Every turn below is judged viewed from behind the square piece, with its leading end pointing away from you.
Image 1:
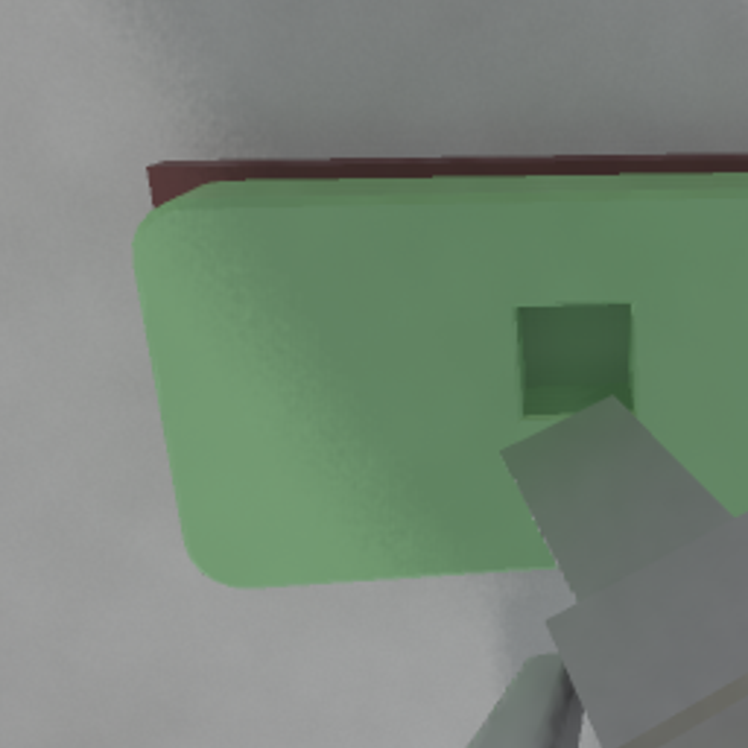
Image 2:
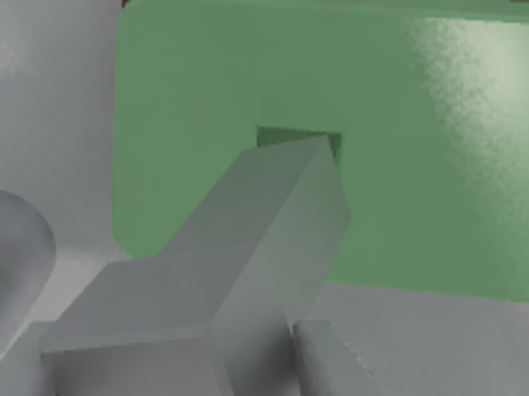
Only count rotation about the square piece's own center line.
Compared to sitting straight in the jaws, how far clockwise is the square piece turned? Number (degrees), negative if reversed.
-19
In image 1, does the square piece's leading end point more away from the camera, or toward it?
Away
